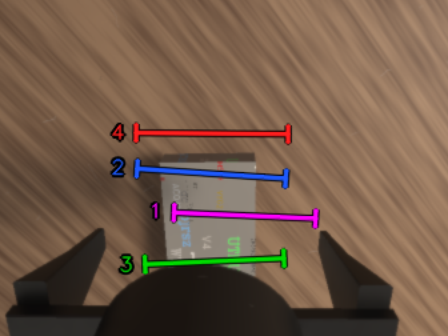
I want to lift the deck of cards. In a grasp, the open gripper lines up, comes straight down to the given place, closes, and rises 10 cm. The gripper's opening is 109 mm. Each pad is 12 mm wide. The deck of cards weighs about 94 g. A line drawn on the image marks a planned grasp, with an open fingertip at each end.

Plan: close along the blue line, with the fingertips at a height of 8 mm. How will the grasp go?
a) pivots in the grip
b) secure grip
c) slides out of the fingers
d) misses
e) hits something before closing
b
